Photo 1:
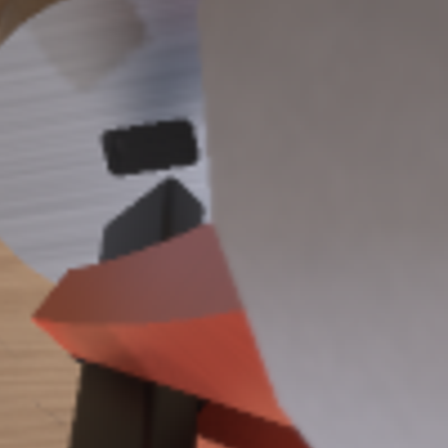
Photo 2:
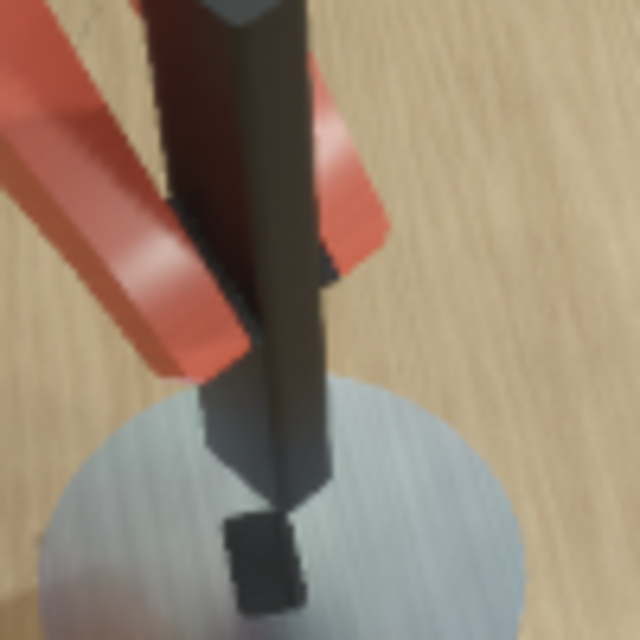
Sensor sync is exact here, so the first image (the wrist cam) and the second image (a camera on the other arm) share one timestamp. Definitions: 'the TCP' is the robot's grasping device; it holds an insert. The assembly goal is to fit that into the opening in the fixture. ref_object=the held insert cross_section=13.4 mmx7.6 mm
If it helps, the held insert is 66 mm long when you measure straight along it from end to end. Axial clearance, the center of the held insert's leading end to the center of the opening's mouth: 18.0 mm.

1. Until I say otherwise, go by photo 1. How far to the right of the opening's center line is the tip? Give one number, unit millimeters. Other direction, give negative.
+1.7
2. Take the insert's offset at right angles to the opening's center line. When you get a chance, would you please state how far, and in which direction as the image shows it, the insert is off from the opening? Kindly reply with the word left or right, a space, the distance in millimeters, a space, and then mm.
right 1.7 mm
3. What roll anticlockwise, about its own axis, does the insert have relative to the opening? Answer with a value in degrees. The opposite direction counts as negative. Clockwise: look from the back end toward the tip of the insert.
+32
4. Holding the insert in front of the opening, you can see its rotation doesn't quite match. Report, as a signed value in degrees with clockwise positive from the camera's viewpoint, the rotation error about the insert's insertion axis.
-32 degrees
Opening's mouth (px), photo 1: (150, 148)
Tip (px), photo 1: (153, 220)
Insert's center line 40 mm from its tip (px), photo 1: (134, 408)
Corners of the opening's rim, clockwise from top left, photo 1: (98, 131), (191, 116), (201, 164), (110, 178)
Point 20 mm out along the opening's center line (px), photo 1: (141, 220)
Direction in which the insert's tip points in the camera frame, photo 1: [0.12, -0.55, 0.82]
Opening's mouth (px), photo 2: (264, 562)
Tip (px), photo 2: (268, 459)
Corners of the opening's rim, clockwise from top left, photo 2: (218, 517), (288, 505), (311, 607), (239, 620)
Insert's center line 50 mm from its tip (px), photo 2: (233, 113)
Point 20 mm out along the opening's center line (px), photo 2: (256, 461)
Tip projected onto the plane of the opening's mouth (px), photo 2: (274, 549)
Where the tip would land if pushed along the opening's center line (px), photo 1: (161, 155)
